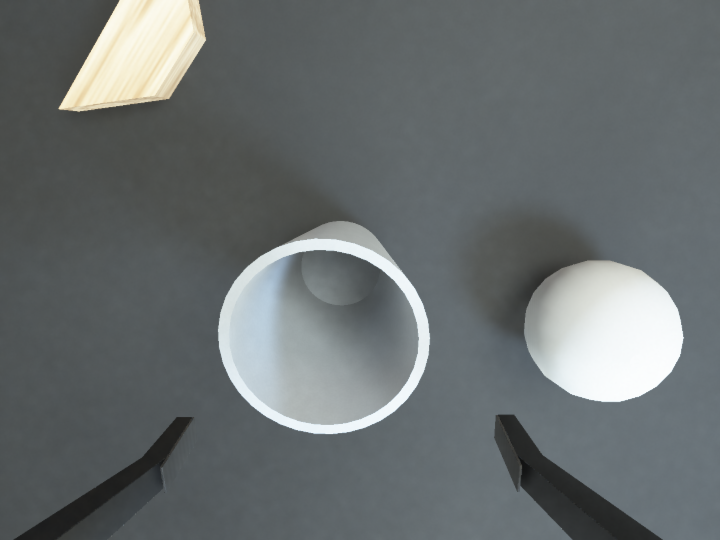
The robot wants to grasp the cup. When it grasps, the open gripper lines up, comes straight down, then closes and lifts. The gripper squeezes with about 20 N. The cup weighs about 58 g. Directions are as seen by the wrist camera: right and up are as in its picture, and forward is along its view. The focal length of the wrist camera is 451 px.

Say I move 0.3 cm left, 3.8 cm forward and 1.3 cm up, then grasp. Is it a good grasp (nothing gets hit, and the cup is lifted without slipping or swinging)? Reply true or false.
false
